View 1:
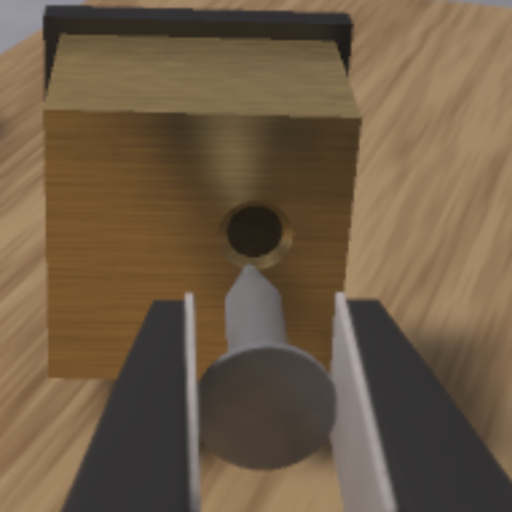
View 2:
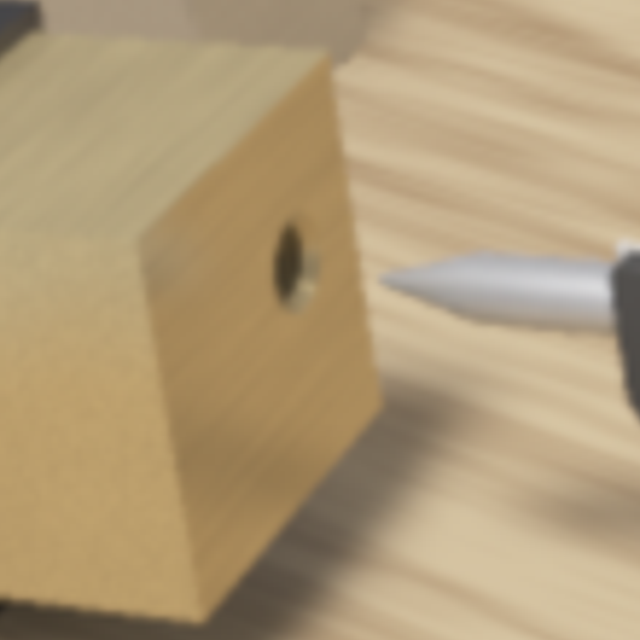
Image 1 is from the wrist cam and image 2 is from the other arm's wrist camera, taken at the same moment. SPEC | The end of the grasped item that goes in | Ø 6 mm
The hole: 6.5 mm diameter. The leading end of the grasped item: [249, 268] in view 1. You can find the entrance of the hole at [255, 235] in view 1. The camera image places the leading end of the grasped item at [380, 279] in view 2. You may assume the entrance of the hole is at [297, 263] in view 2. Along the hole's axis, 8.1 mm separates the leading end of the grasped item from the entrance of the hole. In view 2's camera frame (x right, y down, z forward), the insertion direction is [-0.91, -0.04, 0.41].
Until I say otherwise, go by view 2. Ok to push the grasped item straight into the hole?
No. Move the grasped item 0.8 mm toward the top of the picture and 0.8 mm further from the camera. Then guide it straight in.
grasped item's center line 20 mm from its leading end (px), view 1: [259, 356]
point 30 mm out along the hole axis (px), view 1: [272, 364]
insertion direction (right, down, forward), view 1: [0.00, -0.52, 0.85]
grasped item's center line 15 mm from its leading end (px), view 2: [550, 294]
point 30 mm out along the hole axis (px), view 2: [635, 292]
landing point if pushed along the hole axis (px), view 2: [292, 271]
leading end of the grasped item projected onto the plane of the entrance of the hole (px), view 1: [245, 237]
